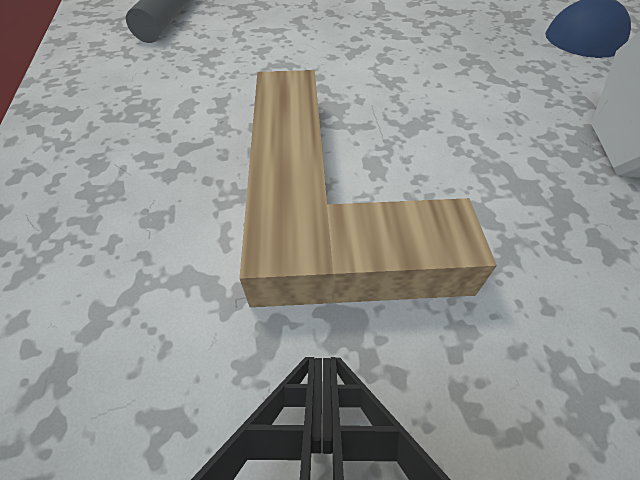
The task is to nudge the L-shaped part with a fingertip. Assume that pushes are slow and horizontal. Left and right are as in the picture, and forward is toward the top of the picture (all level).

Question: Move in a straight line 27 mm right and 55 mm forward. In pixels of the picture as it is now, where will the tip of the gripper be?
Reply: [392, 215]

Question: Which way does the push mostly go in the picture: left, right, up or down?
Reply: up

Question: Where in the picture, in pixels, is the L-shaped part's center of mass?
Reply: [317, 189]

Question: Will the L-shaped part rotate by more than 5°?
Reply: Yes
